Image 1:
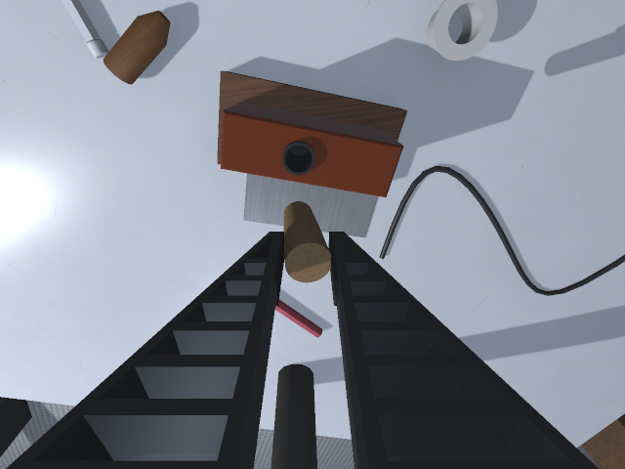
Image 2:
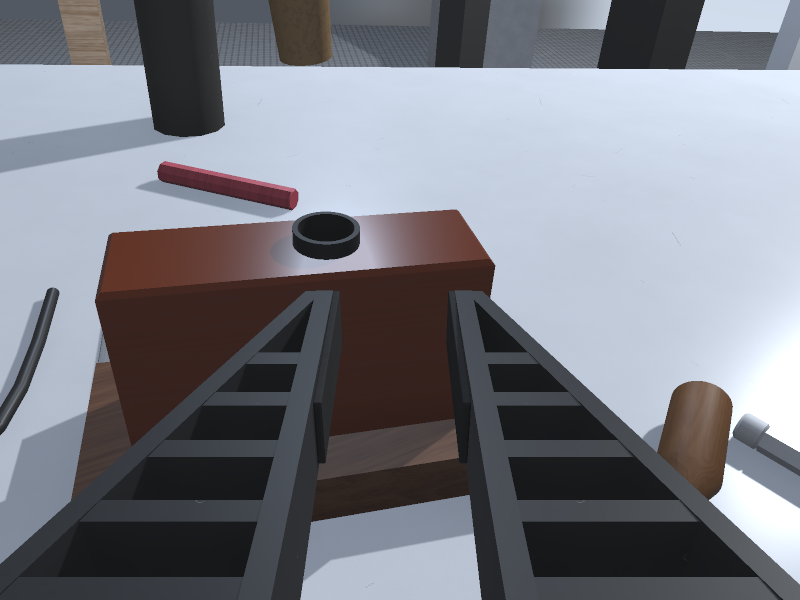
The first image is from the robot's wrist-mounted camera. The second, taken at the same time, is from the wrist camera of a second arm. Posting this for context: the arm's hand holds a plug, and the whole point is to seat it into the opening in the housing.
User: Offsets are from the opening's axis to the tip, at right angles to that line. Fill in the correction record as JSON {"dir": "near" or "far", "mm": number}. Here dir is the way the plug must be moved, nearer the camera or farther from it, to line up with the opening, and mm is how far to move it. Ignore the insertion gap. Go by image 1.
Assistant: {"dir": "near", "mm": 15}
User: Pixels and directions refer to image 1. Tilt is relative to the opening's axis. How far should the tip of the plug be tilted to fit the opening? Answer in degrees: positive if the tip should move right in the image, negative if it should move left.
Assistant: +6°
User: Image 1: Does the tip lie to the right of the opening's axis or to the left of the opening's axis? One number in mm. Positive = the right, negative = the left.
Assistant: 0
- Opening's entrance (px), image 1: (298, 159)
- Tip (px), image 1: (298, 214)
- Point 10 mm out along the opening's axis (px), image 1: (298, 163)
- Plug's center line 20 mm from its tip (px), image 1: (302, 234)
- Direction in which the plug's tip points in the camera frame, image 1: [-0.12, -0.47, 0.87]
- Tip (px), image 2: (305, 57)
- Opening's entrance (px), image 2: (326, 227)
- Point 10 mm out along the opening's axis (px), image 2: (325, 194)
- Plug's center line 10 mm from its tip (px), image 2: (301, 16)
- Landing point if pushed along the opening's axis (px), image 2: (309, 203)
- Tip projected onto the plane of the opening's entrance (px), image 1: (298, 184)
